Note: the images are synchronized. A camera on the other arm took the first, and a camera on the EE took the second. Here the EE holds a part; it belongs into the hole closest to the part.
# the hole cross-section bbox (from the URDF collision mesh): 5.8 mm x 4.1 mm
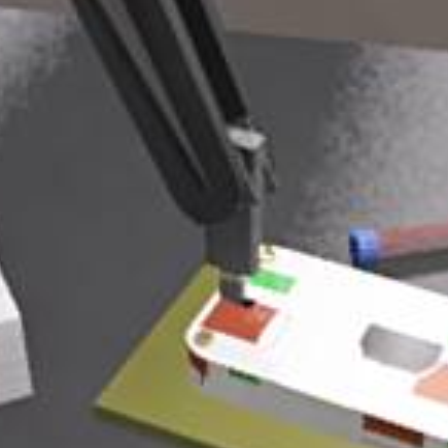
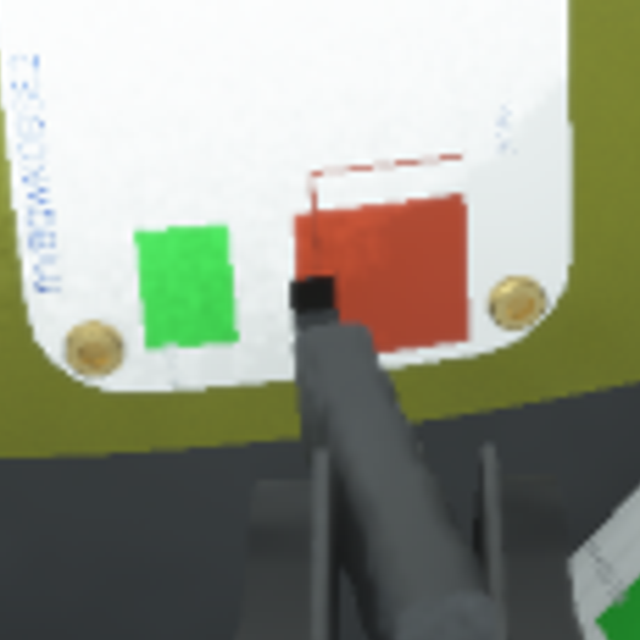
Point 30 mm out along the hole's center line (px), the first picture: (246, 206)
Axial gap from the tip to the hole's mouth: 0.2 mm
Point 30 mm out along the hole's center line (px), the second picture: (382, 480)
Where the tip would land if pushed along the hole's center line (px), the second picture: (314, 335)
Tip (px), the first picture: (232, 297)

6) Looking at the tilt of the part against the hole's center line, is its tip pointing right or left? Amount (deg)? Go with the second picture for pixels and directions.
0°

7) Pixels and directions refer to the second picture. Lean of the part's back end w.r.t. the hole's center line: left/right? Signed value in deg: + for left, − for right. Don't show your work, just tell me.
0
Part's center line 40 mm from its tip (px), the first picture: (234, 167)
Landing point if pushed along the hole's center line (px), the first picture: (232, 297)
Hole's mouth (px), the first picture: (244, 301)
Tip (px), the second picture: (315, 336)

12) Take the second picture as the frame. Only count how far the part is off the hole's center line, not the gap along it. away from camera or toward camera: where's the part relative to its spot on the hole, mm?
away from camera, 3.3 mm

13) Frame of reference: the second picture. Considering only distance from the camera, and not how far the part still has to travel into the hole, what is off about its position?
It is too far from the camera
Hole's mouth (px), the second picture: (314, 304)

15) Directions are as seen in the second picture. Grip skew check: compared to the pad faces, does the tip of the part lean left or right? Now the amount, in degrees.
Left, 12°
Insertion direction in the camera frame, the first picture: [-0.08, 0.72, 0.69]

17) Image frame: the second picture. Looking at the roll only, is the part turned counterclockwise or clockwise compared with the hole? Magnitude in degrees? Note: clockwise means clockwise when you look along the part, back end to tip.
Counterclockwise, 1°

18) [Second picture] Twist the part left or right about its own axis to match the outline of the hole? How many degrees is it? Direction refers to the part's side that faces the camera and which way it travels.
Right, 1°

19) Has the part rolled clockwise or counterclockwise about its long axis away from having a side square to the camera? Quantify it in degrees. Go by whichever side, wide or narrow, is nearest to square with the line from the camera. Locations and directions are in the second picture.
Clockwise, 13°
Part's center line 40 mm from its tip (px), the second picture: (416, 593)

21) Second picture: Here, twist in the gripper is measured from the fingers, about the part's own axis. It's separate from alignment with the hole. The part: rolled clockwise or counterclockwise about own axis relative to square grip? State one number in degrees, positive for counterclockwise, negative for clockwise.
2

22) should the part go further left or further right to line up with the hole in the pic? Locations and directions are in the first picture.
further right

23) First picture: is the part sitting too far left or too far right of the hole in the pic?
too far left
